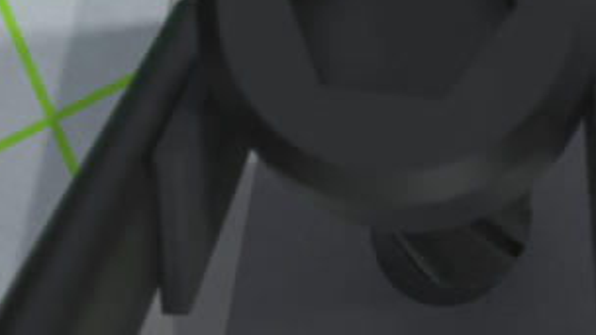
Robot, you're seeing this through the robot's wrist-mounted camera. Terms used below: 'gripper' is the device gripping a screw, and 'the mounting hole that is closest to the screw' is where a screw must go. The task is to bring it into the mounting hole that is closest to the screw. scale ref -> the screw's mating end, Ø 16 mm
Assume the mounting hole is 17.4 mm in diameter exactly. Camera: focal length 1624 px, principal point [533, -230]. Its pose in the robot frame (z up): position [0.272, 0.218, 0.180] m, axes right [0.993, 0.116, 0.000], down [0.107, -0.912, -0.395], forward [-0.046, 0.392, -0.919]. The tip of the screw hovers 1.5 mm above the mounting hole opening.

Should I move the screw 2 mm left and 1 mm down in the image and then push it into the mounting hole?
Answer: Yes. It's already straight, so go ahead.
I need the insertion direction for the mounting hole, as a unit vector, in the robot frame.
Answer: [0.00, 0.00, -1.00]
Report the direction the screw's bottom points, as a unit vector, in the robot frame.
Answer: [0.00, 0.00, -1.00]
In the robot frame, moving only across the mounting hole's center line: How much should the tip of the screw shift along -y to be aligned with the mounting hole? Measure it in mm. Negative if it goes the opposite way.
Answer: 1
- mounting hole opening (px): [445, 228]
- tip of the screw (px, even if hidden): [463, 219]
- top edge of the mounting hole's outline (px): [447, 152]
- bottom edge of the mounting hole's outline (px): [443, 306]
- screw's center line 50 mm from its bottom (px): [440, 138]
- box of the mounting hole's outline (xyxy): [370, 152, 520, 306]
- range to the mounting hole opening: 19.5 cm
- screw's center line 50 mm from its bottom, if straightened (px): [440, 138]
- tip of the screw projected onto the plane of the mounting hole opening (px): [463, 221]
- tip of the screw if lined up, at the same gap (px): [444, 226]
